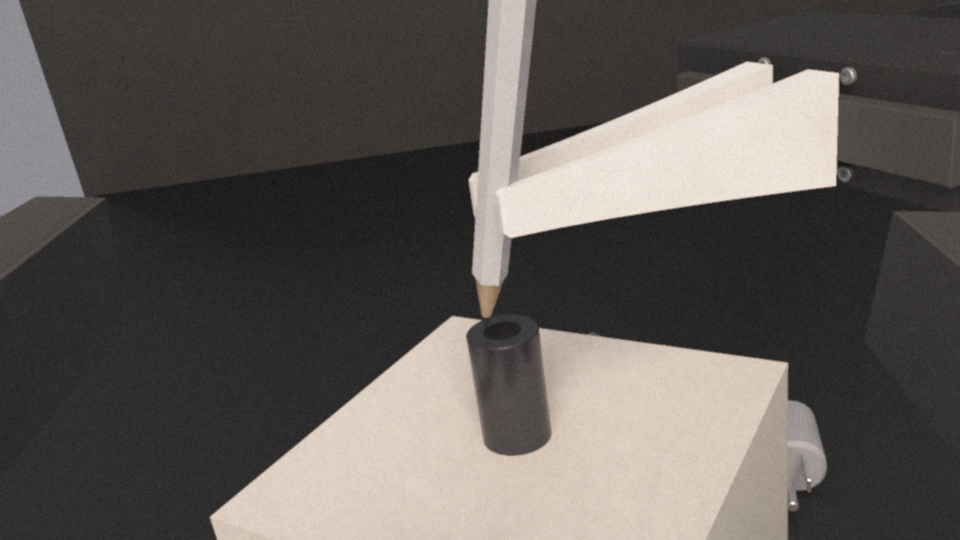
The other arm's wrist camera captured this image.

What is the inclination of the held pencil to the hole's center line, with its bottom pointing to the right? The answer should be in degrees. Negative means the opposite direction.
-9
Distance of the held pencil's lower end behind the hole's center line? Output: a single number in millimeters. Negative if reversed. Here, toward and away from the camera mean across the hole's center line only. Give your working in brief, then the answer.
Bottom at (485, 326), hole at (502, 330)
Gap along the axis ≈ 3.4 mm
Pushed straight in, it lands at (487, 335)
Its miss has a component of 2.8 px toward the viewer
Scale that way ≈ 1.45 px/mm
Offset = 2.8 / 1.45 = 1.9 mm
Final answer: -1.9
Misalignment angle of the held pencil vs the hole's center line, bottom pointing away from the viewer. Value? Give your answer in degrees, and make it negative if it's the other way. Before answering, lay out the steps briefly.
If it were straight, the held pencil would be seen about 64° from end-on
It's seen about 39° from end-on
Its back end leans 64 - 39 = 25° toward the viewer, so its bottom points away from the viewer
Final answer: 25
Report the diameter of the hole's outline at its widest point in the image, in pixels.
39 px
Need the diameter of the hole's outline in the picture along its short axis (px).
18 px
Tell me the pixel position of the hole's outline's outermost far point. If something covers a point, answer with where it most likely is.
(500, 322)
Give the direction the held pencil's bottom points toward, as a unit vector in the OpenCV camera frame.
[-0.05, 0.68, 0.73]
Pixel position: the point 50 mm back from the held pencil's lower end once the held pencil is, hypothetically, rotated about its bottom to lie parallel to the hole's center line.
(462, 172)
